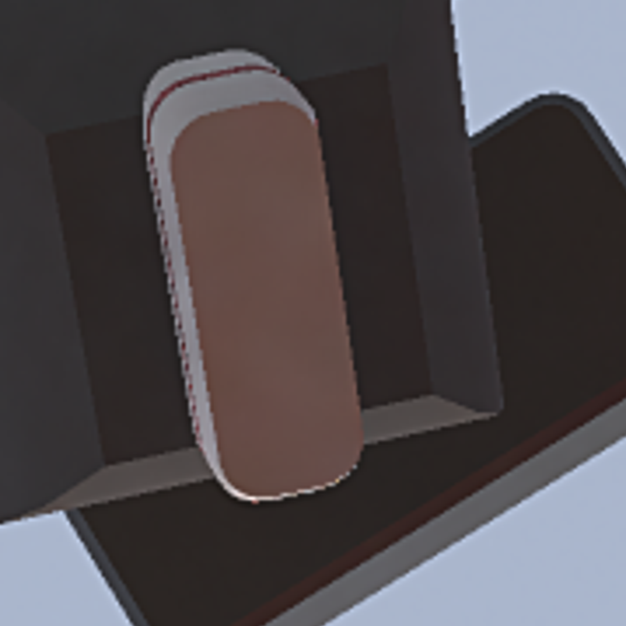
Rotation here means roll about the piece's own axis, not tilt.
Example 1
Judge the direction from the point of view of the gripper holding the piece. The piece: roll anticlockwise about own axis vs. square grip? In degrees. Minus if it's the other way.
22
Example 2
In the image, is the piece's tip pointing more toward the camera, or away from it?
toward
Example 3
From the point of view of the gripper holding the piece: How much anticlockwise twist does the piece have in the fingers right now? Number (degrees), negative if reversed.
22
